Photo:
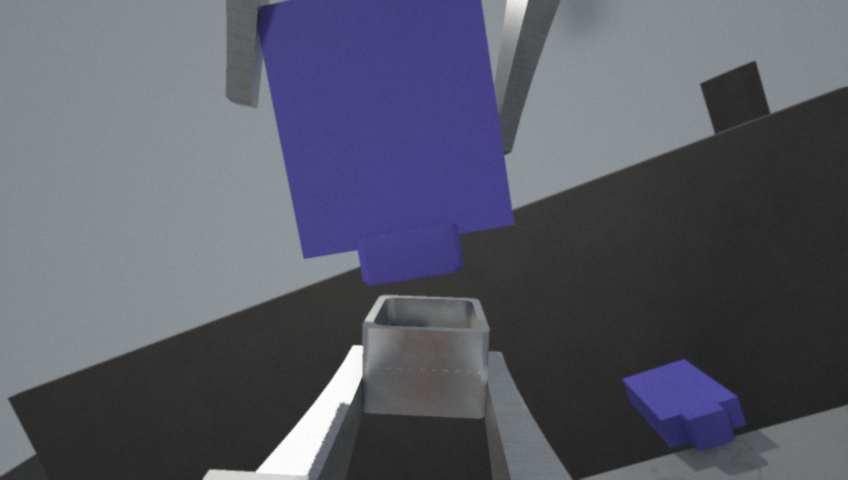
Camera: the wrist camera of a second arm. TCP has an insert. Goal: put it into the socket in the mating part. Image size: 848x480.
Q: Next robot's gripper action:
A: Tilt the insert's rear end 11° right, pivoting on its tip. Move the insert 3.7 mm right. Then push it straight in.

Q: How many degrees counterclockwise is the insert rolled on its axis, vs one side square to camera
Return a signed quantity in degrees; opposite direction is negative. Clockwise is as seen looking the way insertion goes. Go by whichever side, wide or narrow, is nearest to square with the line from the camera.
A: -5

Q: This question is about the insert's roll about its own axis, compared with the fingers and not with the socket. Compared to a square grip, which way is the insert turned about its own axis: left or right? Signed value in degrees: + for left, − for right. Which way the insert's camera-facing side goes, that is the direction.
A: 15

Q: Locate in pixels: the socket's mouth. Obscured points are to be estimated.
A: x=427, y=311

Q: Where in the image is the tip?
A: x=416, y=270

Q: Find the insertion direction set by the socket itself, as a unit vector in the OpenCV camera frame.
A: [-0.03, 0.99, 0.11]

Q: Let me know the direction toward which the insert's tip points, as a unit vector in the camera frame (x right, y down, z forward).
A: [0.17, 0.98, 0.09]

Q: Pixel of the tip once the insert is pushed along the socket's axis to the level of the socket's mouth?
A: x=415, y=311

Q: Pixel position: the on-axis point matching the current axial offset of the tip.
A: x=428, y=270
